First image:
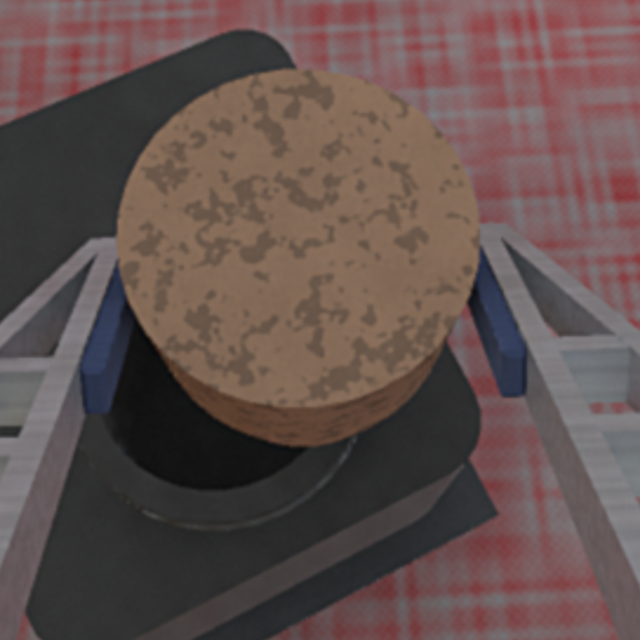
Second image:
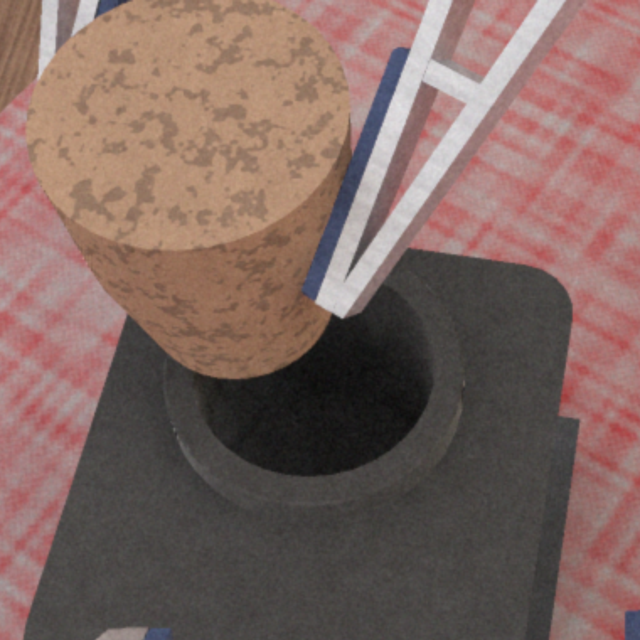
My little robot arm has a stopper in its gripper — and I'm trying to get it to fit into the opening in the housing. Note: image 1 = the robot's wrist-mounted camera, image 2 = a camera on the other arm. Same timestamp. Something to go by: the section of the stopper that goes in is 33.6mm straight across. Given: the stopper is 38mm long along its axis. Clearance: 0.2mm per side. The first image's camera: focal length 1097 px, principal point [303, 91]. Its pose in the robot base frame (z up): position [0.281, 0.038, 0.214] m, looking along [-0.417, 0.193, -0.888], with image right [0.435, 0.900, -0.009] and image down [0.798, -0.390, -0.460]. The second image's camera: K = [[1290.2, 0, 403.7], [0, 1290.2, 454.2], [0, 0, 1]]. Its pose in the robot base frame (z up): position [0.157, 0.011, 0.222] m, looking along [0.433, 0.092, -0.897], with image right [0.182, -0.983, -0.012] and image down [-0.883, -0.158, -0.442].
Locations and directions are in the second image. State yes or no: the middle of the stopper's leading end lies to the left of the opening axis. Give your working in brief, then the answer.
Lower end at [240, 294], opening at [313, 366]
Gap along the axis ≈ 7.9 mm
Pushed straight in, it lands at [247, 324]
Its miss has a component of 56.8 px to the left
Scale that way ≈ 7.13 px/mm
Offset = 56.8 / 7.13 = 8.0 mm
=> yes
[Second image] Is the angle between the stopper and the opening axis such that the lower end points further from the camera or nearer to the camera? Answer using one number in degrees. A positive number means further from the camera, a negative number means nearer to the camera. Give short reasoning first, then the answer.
If it were straight, the stopper would be seen about 34° from end-on
It's seen about 32° from end-on
Its back end leans 34 - 32 = 2° nearer to the camera, so its lower end points further from the camera
=> 2
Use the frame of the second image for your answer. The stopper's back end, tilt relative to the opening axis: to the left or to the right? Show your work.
Lower end at [240, 294]
30 mm back along its center line: [201, 159]
If it were straight, that would be at [208, 150]
The difference has a component of 8.0 px to the left
At about 8.71 px/mm, that's 8.0 / 8.71 = 0.9 mm
Its back end leans asin(0.9 / 30) = 2° that way, so its lower end points to the right
=> left
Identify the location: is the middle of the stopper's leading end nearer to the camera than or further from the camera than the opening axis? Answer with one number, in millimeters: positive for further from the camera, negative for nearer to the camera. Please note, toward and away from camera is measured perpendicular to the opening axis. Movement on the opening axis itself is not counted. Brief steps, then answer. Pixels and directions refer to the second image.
The second image: lower end at [240, 294], opening at [313, 366]
The first image: lower end at [303, 342], opening at [216, 358]
Let g be the gap along the axis, d the offset away from the second image's camera, and s the offset to the right in the second image
s ≈ -8.0 mm
In the second image it looks 11.2 mm out along the axis: 0.51 g + 0.86 d + 0.04 s = 11.2
In the first image it looks -1.9 mm out along the axis: 0.25 g - 0.85 d - 0.46 s = -1.9
Solving: g = 7.7 mm, d = 8.8 mm
=> 8.8
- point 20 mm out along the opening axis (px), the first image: [203, 317]
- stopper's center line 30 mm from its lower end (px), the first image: [299, 256]
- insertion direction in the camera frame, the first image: [0.01, 0.46, 0.89]
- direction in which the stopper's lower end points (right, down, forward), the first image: [0.02, 0.50, 0.87]
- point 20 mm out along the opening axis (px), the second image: [301, 286]
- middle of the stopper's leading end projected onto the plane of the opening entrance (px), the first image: [304, 357]
